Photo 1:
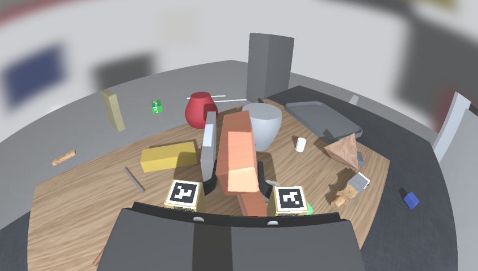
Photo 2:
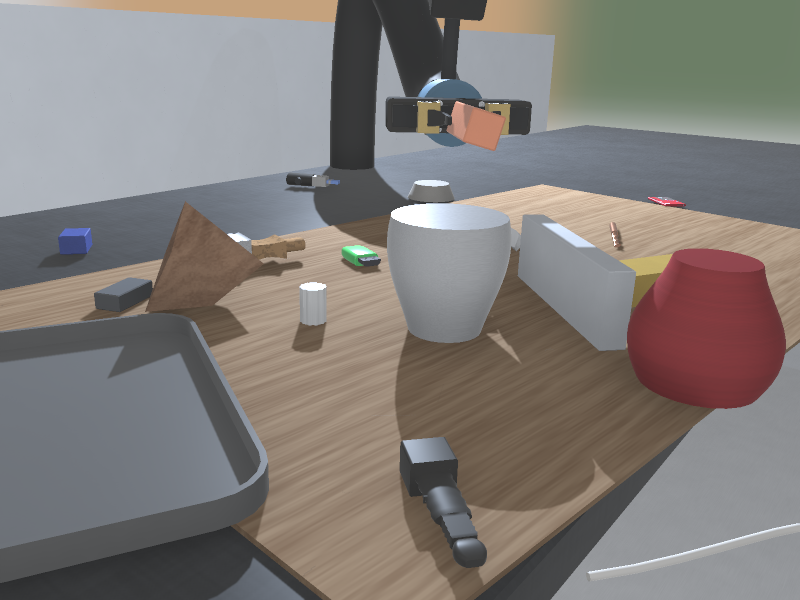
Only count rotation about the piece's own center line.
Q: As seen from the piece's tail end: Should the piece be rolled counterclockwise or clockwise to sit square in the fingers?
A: clockwise

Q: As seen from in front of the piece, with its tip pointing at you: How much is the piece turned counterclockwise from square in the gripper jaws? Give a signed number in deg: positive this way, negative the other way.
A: -15

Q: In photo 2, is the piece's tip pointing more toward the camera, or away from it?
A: toward
